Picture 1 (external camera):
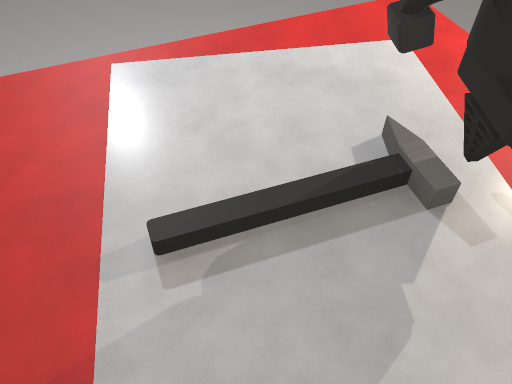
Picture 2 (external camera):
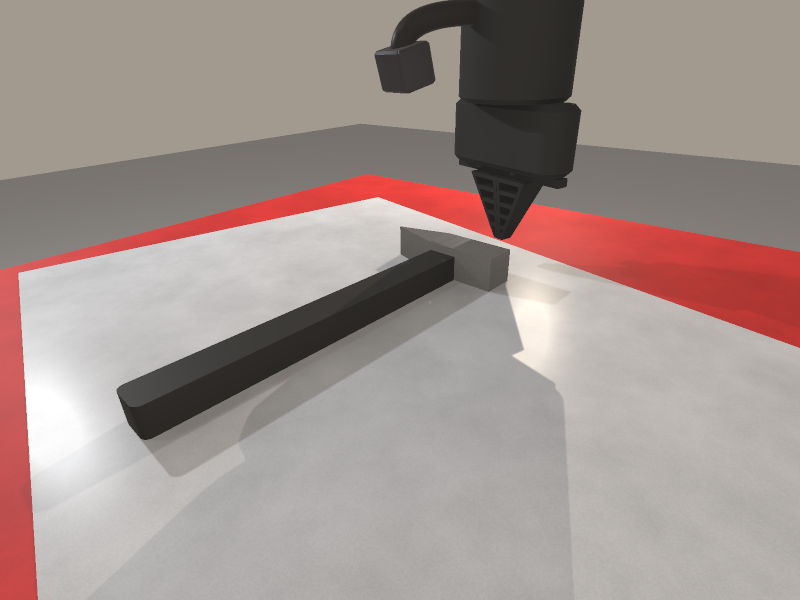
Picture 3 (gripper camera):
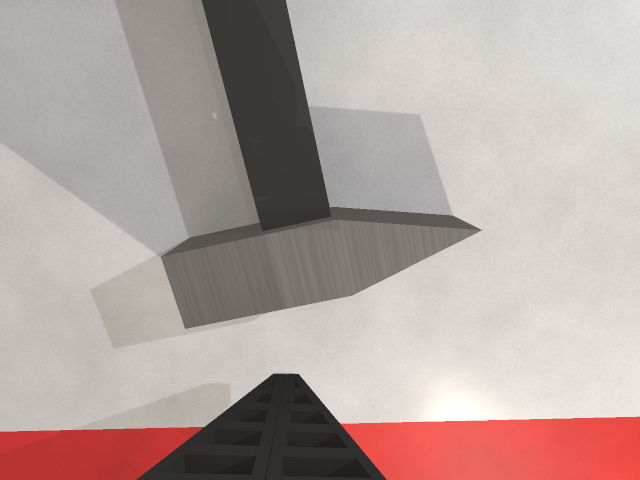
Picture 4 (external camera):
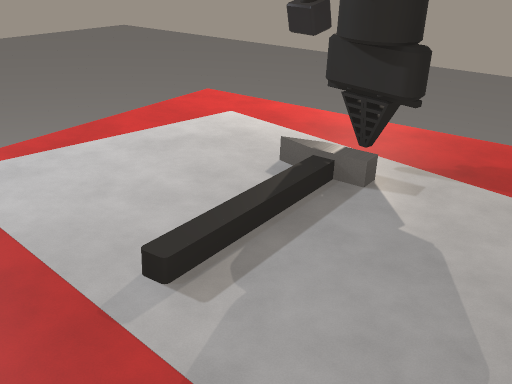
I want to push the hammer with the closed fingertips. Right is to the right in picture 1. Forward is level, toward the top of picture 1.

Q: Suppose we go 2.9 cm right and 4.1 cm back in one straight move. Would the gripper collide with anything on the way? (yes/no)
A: no
